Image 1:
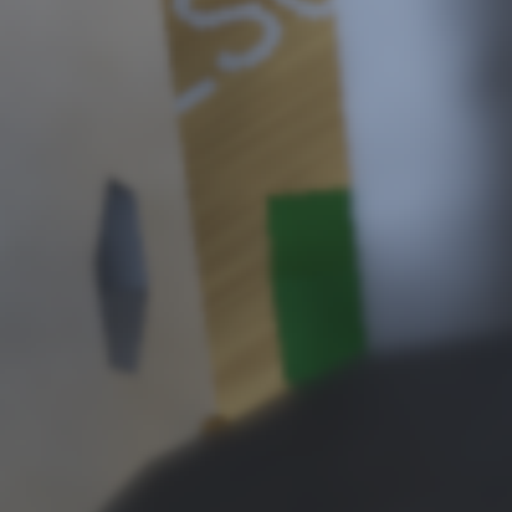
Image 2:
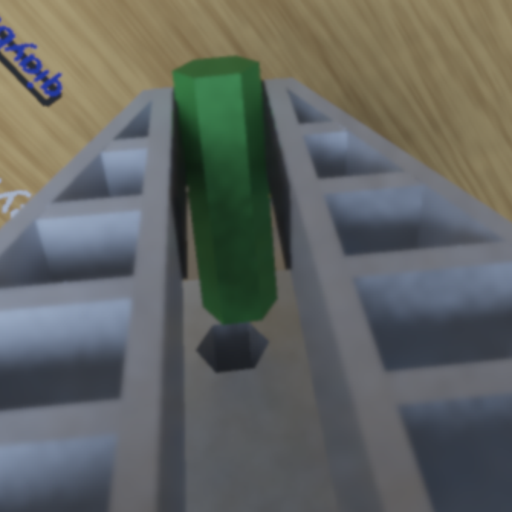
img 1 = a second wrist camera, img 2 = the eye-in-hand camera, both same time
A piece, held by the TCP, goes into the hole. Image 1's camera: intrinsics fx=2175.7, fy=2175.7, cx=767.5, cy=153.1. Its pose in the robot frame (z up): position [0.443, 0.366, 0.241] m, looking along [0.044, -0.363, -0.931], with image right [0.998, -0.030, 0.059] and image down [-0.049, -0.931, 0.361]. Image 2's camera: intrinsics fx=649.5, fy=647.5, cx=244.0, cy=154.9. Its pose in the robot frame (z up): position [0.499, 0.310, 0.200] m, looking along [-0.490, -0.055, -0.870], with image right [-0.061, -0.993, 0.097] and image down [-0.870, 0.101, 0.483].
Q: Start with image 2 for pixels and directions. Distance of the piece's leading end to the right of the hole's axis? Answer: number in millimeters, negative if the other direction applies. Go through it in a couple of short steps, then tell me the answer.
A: Leading end at x=240, y=302, hole at x=232, y=346
Gap along the axis ≈ 9.6 mm
Pushed straight in, it lands at x=243, y=341
Its miss has a component of 11.3 px to the right
Scale that way ≈ 5.27 px/mm
Offset = 11.3 / 5.27 = 2.1 mm
So: 2.1
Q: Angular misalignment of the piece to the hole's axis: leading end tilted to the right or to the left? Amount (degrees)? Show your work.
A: Leading end at x=240, y=302
30 mm back along its center line: x=224, y=152
If it were straight, that would be at x=228, y=161
The difference has a component of 2.6 px to the left
At about 6.13 px/mm, that's 2.6 / 6.13 = 0.4 mm
Its rear end leans asin(0.4 / 30) = 1° that way, so its leading end points to the right
So: Right, 1°
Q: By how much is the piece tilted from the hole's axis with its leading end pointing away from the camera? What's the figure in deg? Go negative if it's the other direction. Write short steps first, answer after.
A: If it were straight, the piece would be seen about 48° from end-on
It's seen about 55° from end-on
Its rear end leans 55 - 48 = 7° further from the camera, so its leading end points nearer to the camera
So: -7
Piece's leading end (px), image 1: x=278, y=293
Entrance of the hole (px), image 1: x=122, y=277
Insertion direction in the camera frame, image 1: [-1.00, 0.05, -0.04]
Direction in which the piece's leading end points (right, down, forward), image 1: [-0.98, 0.10, -0.16]
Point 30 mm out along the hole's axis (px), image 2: x=220, y=215
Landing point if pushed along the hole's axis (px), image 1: x=130, y=301
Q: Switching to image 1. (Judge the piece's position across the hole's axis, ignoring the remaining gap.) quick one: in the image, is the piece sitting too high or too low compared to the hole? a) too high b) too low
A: b
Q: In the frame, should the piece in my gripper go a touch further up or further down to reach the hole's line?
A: up
